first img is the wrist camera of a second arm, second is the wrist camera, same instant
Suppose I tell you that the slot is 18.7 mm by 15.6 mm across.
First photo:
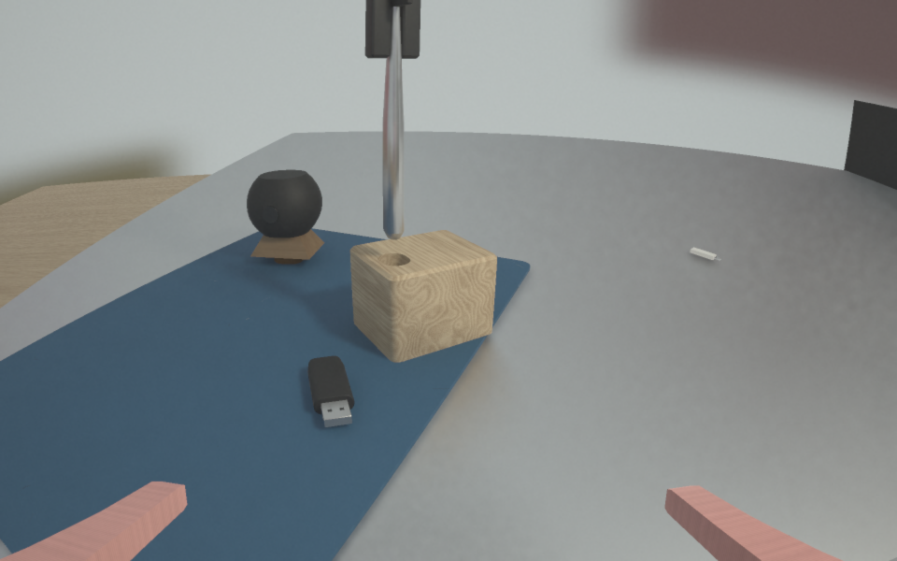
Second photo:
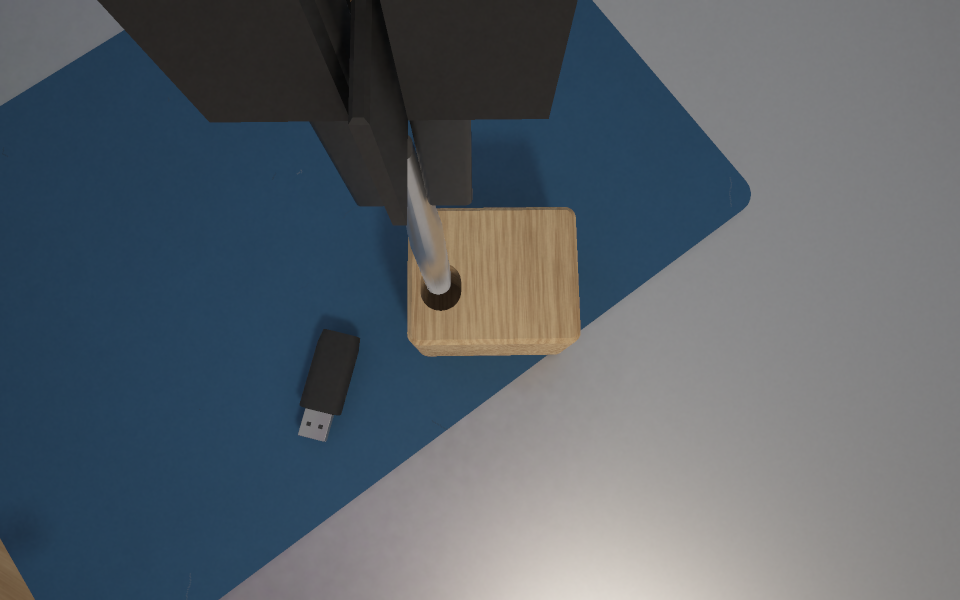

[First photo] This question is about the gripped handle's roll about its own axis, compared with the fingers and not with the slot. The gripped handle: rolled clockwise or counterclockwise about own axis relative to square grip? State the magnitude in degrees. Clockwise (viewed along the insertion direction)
0°
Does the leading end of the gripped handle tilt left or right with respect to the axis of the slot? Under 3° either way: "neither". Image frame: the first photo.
neither
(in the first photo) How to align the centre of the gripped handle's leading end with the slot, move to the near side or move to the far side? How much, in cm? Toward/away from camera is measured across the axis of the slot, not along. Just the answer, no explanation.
0.00 cm
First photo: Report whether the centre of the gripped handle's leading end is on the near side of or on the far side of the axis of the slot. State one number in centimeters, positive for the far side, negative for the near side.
0.00
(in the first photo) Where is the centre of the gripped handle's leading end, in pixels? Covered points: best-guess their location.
(393, 237)
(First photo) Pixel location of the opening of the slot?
(393, 259)
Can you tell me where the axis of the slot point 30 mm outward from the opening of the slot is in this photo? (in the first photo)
(393, 203)
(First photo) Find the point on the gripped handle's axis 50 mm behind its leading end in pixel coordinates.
(393, 139)
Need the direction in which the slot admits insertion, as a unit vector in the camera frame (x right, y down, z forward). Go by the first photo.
[-0.02, 0.92, 0.39]
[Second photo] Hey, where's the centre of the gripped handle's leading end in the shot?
(438, 280)
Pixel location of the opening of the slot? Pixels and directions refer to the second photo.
(440, 286)
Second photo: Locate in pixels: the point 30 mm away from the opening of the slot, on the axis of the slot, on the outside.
(435, 268)
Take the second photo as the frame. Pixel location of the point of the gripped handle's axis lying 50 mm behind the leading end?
(428, 242)
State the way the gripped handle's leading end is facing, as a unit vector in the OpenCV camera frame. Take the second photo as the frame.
[-0.01, 0.18, 0.98]
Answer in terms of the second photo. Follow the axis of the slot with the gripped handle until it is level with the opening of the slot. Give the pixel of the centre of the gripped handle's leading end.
(440, 286)
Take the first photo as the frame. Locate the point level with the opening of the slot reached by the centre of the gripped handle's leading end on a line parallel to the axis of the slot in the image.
(393, 259)
